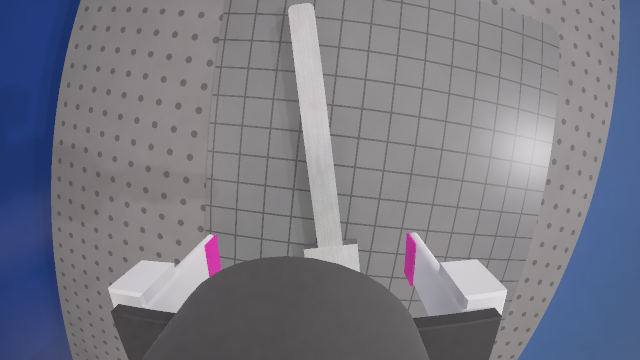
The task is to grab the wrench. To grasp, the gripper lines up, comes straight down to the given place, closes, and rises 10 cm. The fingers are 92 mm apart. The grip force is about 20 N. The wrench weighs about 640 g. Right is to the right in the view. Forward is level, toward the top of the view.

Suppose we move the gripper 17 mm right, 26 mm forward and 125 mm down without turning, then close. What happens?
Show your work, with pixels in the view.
Open fingertips: (285, 166) and (392, 164)
Their height above the table: 7 mm
Way in: clear.
The fingers overlap it by 6 mm from their tips.
Width at the pads: 21 mm
Once gripped, the pads press on it head-on.
Weight: about 640 g
Center of mass: (321, 169), 3 mm horizontally from the middle of where it's gripped
The pads can hold that.
Answer: It's held firmly, and lifts cleanly.

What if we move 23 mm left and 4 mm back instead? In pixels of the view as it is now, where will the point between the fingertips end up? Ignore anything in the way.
(264, 261)

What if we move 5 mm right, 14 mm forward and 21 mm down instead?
(322, 216)

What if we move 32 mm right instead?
(377, 256)

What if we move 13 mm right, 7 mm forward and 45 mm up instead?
(342, 290)

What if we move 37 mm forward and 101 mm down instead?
(317, 155)

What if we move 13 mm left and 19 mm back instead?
(284, 288)

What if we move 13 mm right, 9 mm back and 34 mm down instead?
(336, 245)
